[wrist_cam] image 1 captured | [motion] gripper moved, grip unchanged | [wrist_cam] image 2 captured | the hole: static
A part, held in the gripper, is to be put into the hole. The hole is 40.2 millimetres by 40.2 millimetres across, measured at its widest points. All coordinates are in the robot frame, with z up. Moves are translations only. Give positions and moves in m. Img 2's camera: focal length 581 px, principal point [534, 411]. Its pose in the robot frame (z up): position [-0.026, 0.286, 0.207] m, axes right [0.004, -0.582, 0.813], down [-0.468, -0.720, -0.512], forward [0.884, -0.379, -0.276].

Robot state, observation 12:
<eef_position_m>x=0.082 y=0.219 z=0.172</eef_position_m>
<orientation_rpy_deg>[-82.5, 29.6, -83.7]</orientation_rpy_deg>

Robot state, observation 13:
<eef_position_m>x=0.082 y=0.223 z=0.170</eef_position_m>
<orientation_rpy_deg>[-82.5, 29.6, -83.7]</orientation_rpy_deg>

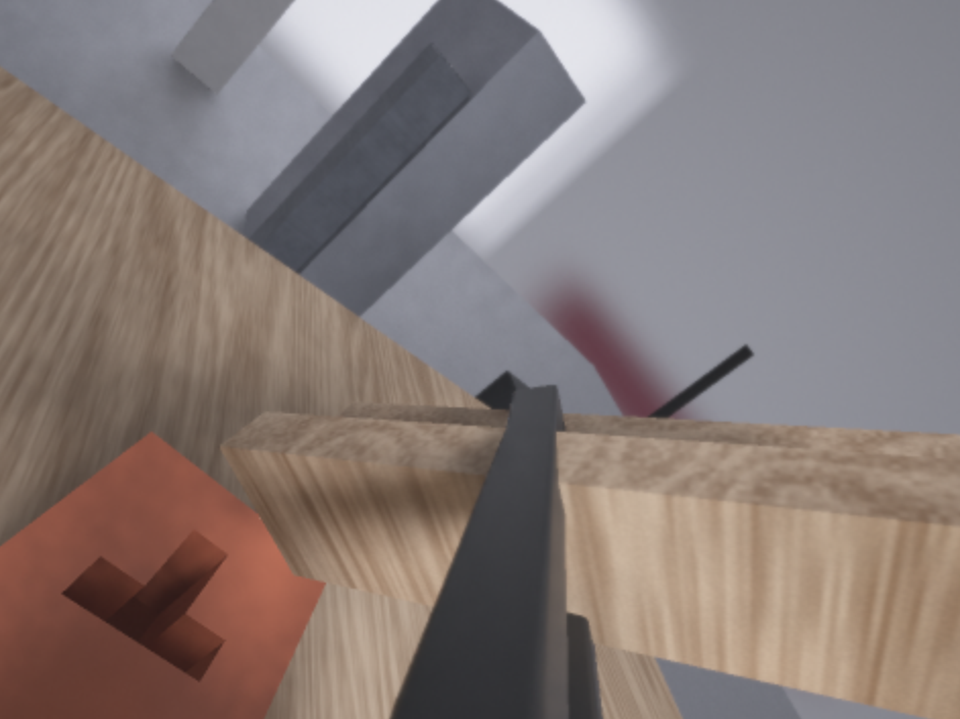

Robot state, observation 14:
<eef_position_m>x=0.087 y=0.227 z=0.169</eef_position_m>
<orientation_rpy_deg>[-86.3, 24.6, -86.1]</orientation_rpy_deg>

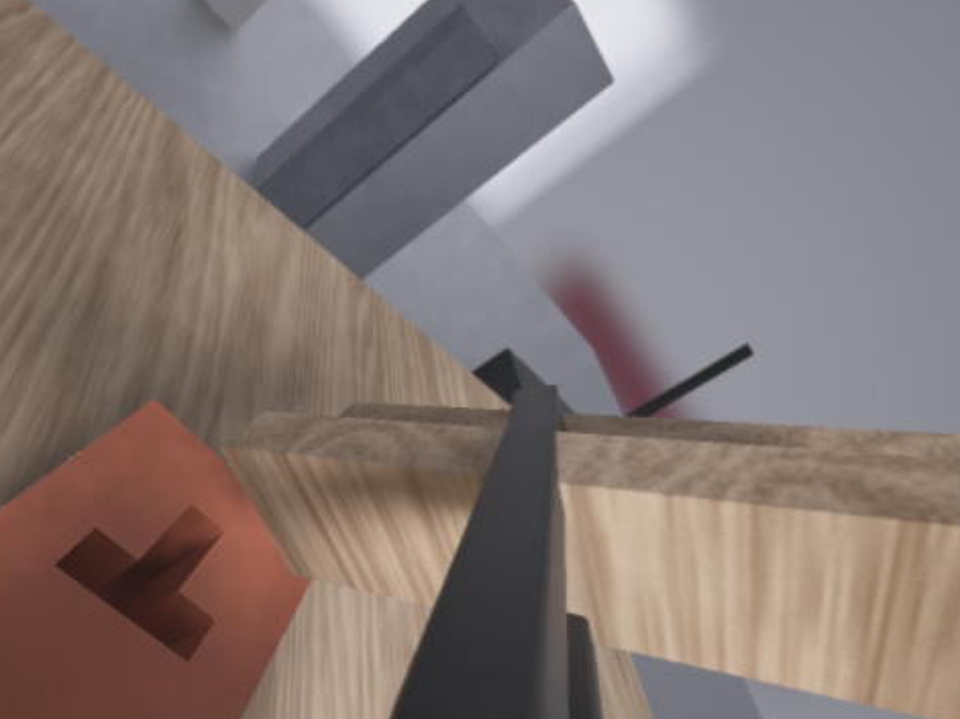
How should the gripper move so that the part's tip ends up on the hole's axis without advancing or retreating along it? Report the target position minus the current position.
x=0.000 y=0.000 z=0.000
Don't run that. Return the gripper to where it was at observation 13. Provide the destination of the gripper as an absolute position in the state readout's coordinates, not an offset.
x=0.082 y=0.223 z=0.170
